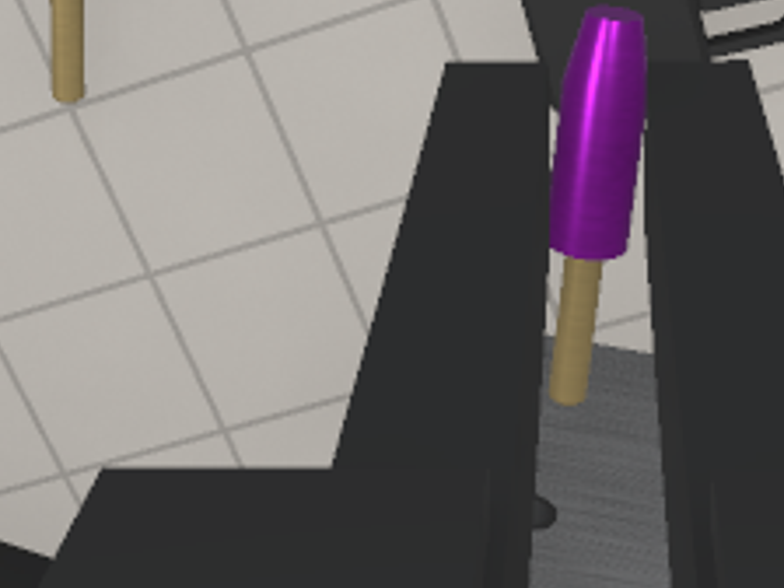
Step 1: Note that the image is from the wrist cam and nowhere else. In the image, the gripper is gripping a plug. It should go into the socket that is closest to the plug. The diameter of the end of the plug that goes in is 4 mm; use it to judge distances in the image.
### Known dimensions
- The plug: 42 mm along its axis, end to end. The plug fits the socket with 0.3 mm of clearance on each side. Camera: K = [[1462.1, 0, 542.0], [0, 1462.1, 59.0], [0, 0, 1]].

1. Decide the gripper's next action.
Tilt the plug's rear end 3° right and 2° toward the camera, pivoting on its tip. Shift the plug 2 mm left and 2 mm toward the camera. Then guide it straight in.
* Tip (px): (566, 399)
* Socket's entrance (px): (527, 511)
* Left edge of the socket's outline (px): (507, 507)
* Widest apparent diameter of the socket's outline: 42 px
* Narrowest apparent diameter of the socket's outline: 26 px
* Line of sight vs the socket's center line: 54°
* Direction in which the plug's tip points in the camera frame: [-0.11, 0.95, 0.29]
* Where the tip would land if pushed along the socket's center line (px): (546, 503)
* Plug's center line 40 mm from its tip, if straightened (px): (634, 43)
